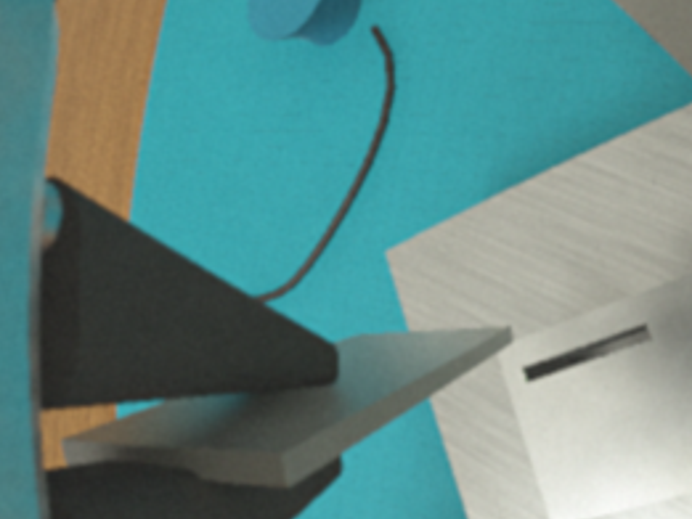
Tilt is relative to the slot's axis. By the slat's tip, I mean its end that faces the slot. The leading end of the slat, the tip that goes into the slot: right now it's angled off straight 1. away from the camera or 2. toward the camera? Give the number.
1

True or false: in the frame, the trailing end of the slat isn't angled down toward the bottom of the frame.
False

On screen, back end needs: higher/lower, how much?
Higher, 8°

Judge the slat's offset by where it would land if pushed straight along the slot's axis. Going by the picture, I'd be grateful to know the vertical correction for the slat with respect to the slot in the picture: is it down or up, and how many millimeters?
Down, 8 mm

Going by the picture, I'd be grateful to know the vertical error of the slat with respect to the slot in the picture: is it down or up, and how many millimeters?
Up, 8 mm

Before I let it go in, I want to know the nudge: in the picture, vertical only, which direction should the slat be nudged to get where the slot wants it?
Down

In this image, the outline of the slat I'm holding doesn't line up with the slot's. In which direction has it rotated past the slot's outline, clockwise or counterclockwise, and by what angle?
Clockwise, 17°.

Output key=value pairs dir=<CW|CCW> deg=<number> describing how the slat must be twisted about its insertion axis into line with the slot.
dir=CCW deg=17

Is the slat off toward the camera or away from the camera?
away from the camera

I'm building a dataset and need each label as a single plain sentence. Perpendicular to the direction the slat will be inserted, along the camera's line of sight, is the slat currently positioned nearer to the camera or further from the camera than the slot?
It is positioned further from the camera.

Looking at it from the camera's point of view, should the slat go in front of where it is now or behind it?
front
